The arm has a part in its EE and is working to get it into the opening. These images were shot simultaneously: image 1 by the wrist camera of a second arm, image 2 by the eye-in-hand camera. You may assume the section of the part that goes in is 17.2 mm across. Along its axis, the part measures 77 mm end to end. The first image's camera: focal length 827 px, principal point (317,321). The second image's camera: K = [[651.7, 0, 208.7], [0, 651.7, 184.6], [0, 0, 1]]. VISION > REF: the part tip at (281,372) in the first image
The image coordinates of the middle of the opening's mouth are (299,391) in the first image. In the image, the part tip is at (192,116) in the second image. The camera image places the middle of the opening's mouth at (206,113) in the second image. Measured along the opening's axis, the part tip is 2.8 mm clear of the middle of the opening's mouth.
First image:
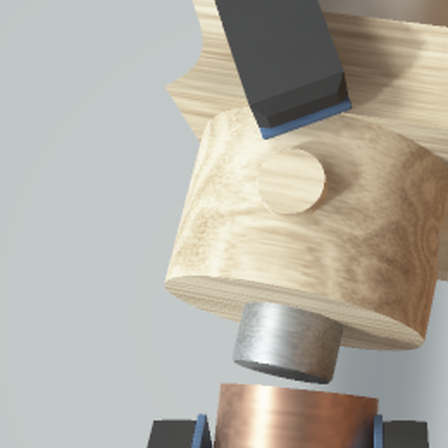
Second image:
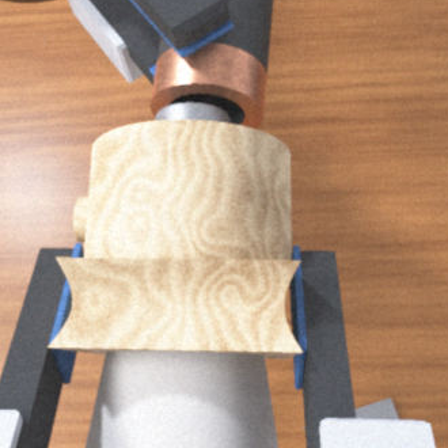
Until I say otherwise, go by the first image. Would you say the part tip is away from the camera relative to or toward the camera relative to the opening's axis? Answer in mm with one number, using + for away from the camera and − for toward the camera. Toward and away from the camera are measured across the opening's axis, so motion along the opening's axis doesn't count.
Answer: -2.2
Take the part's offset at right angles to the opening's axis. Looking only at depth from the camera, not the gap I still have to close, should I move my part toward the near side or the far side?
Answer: Toward the far side.
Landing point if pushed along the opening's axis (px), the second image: (194,106)
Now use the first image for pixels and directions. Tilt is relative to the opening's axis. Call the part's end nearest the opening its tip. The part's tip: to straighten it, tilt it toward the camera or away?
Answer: Away, by 3°.
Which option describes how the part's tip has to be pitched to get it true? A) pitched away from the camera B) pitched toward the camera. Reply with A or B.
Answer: A
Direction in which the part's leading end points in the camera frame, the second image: [0.02, -0.96, 0.28]
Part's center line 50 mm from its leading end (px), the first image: (343,98)
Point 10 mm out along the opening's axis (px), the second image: (202,151)
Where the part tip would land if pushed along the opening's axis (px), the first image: (279,389)
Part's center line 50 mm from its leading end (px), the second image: (185,339)
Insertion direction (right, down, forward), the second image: [0.11, -0.92, 0.38]
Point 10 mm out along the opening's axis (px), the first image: (305,333)
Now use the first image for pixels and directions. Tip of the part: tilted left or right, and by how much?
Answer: Left by 7°
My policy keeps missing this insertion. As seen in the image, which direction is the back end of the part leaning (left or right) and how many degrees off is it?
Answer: Right, 7 degrees
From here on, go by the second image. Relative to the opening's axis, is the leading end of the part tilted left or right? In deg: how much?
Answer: Left, 5°
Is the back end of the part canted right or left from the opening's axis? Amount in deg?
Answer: Right, 5°
